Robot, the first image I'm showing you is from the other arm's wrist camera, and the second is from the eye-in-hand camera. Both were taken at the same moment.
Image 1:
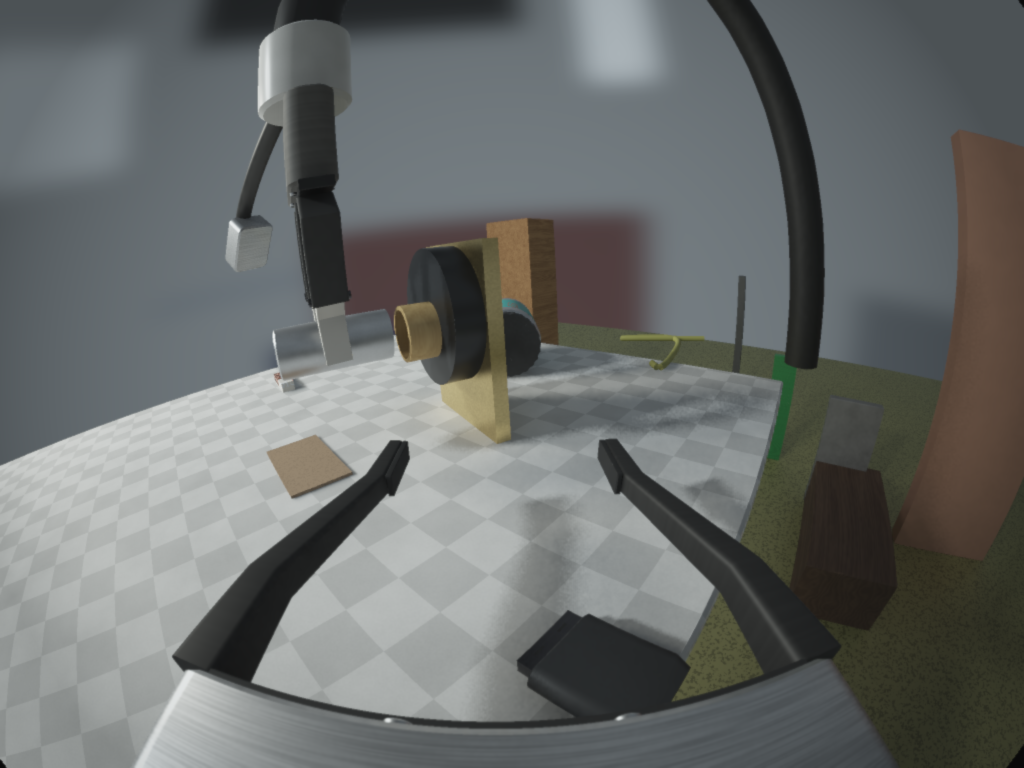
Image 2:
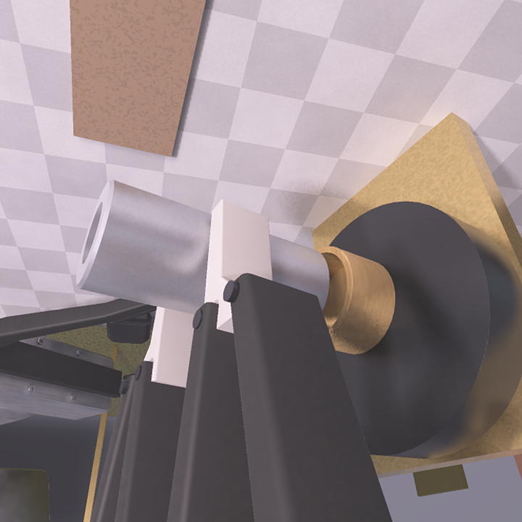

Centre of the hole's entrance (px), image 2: (317, 294)
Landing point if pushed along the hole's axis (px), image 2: (320, 297)
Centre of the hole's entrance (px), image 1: (401, 334)
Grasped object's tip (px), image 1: (387, 333)
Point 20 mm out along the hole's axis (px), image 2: (271, 280)
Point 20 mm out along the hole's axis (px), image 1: (371, 340)
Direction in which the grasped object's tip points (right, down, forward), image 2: [0.85, 0.27, 0.45]
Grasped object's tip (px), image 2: (300, 292)
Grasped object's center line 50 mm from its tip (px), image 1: (310, 348)
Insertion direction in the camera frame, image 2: [0.85, 0.27, 0.46]
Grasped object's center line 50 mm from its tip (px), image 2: (165, 253)
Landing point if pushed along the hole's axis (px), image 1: (400, 331)

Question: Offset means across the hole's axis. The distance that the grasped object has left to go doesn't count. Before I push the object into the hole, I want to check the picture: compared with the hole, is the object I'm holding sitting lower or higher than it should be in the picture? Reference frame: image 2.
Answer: lower
